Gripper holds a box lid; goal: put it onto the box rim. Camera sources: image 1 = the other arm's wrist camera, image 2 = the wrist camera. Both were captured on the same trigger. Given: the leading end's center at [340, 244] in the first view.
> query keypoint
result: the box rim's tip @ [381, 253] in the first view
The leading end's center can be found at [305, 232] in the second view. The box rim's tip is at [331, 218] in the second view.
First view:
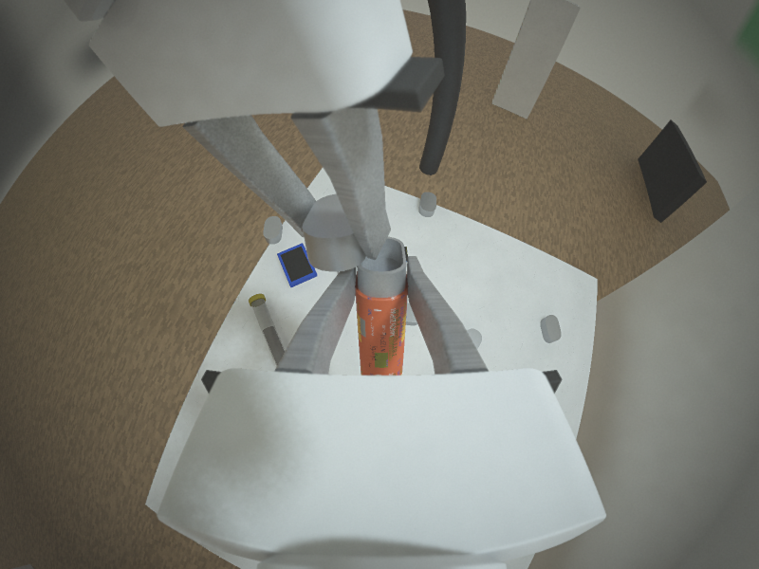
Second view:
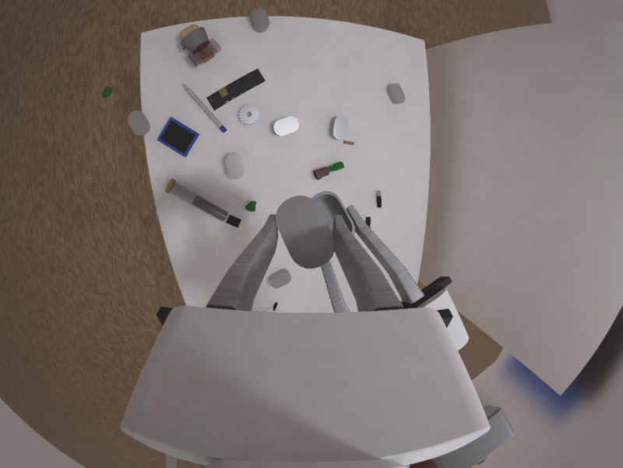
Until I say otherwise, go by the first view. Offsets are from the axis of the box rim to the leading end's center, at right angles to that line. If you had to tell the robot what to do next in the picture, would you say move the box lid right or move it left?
I'd say move it right.

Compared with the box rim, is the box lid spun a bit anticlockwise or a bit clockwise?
clockwise

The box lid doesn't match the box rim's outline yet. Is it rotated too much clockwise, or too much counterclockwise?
It's rotated too much clockwise.

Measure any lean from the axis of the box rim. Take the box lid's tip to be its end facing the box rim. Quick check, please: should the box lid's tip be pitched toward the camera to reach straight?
Yes

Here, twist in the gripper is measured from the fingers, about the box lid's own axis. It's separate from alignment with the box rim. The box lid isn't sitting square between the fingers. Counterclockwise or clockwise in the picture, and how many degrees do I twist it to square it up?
Clockwise, 25°

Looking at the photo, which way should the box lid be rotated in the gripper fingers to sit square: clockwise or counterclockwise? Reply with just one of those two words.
clockwise

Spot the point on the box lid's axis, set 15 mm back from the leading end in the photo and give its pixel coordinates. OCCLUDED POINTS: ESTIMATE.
[338, 220]

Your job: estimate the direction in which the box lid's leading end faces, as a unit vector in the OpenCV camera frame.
[0.01, 0.77, 0.64]

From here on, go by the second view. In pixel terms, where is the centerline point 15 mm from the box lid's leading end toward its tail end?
[305, 232]

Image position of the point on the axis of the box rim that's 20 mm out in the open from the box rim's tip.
[333, 213]

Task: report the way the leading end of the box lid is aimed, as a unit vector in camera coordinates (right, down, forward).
[-0.03, 0.01, 1.00]

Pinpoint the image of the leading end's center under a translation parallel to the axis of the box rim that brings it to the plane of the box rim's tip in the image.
[305, 232]

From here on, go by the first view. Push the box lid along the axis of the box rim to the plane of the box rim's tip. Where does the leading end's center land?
[341, 253]
